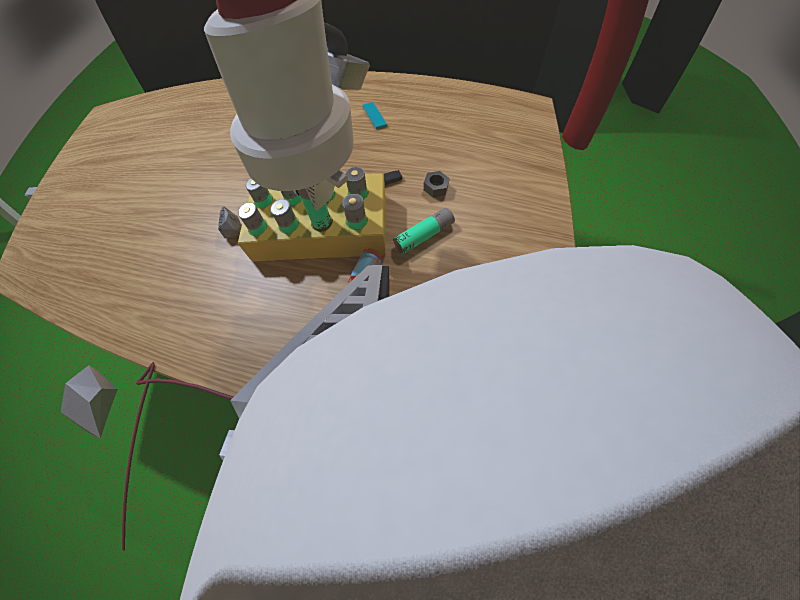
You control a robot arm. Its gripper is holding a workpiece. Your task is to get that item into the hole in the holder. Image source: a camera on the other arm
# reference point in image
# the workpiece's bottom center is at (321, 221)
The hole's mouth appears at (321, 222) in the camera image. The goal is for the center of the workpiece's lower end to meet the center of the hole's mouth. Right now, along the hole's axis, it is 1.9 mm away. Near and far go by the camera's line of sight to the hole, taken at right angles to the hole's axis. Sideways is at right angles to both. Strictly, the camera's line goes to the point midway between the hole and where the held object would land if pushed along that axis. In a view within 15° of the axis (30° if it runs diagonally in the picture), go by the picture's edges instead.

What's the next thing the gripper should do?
It's lined up and straight, so push it straight in.
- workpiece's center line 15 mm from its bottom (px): (317, 211)
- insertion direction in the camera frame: [0.01, 0.38, 0.92]
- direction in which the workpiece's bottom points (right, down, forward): [0.02, 0.38, 0.93]
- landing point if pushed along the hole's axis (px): (321, 222)
